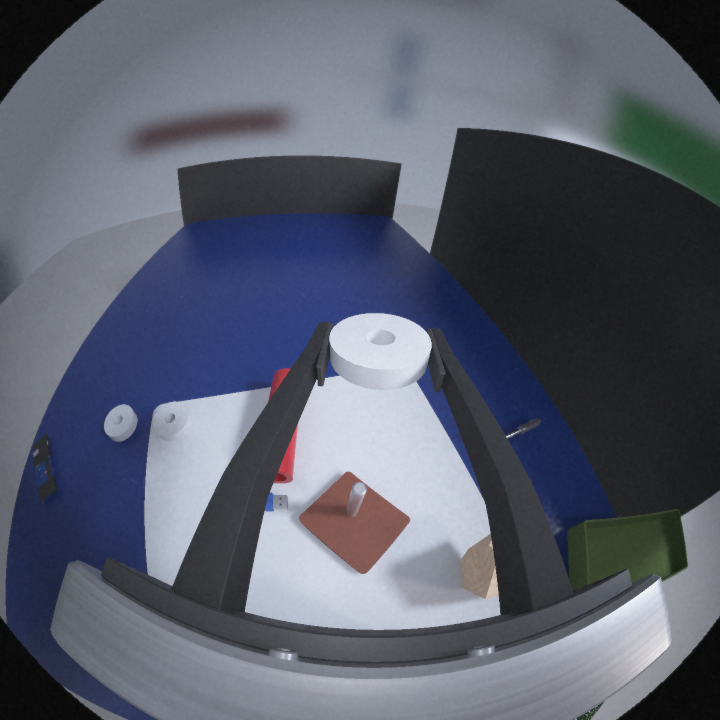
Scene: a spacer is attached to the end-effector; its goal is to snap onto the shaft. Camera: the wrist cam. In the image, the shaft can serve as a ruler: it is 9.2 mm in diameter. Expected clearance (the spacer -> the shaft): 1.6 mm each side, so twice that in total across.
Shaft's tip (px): (359, 488)
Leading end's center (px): (379, 356)
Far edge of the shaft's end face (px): (360, 483)
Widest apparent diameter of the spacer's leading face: 97 px
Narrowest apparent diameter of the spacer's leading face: 58 px
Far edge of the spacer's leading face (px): (386, 332)
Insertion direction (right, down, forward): [-0.11, 0.72, 0.69]
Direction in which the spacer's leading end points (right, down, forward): [-0.03, 0.79, 0.61]
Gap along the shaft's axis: 8.28 cm
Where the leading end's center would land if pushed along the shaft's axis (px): (359, 446)
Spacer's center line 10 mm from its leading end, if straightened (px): (382, 339)
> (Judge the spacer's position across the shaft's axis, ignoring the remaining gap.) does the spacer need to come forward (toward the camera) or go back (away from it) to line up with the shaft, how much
forward, 29.5 mm
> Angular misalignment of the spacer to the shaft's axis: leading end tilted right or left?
Right
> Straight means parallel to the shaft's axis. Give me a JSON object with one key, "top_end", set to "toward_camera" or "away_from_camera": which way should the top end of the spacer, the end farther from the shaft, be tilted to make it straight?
{"top_end": "toward_camera"}
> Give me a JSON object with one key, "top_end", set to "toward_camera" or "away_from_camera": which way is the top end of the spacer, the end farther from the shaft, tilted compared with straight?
{"top_end": "away_from_camera"}
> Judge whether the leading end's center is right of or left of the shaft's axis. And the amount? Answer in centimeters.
Left, 0.72 cm
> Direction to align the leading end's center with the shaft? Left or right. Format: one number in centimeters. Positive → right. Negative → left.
0.72
